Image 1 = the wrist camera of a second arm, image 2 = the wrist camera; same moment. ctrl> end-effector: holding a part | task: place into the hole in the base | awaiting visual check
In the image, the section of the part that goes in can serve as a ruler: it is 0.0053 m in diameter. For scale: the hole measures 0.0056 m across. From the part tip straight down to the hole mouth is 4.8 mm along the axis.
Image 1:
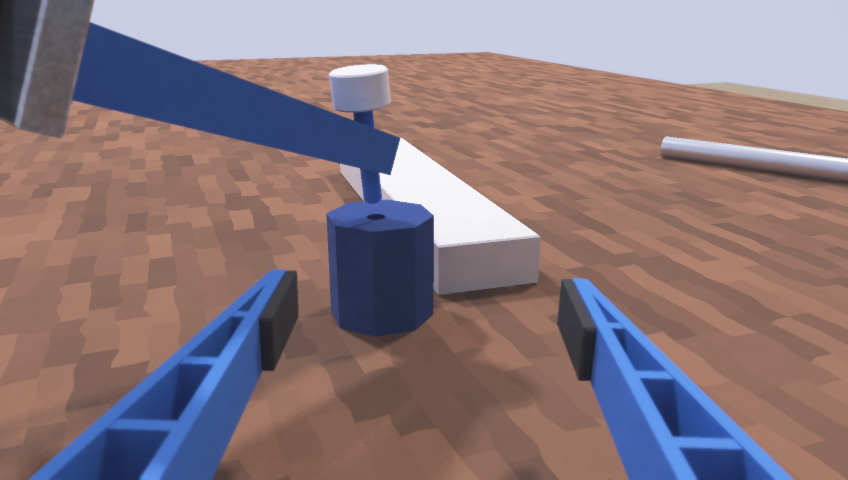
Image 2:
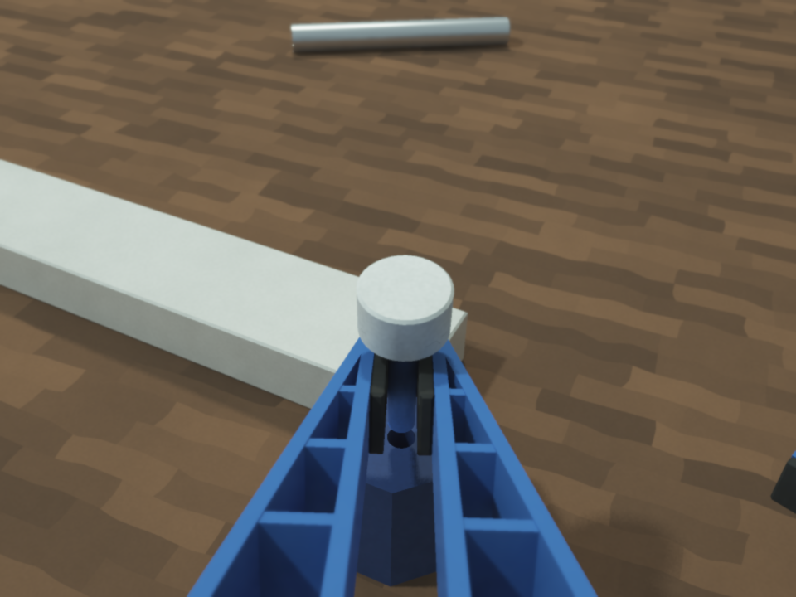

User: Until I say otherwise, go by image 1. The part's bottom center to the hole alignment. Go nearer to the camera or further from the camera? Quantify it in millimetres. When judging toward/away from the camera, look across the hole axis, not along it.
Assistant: 0.4 mm further
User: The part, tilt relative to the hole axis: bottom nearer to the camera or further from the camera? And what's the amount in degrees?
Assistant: 4° further
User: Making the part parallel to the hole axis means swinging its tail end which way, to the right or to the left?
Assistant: right
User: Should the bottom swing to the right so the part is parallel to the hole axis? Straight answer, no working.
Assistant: no
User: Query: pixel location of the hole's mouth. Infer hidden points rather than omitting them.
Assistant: (375, 216)
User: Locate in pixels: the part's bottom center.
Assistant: (373, 201)
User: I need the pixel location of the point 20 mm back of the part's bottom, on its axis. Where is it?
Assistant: (365, 132)
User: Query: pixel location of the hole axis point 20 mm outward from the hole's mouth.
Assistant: (374, 148)
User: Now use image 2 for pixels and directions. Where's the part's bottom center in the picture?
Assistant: (401, 423)
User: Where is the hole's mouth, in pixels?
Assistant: (401, 437)
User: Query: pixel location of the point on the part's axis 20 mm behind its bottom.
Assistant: (403, 355)
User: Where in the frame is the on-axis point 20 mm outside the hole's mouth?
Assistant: (403, 363)
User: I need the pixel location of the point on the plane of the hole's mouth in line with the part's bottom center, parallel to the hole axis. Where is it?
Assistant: (400, 440)
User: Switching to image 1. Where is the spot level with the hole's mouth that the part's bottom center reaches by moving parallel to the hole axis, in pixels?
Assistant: (373, 217)
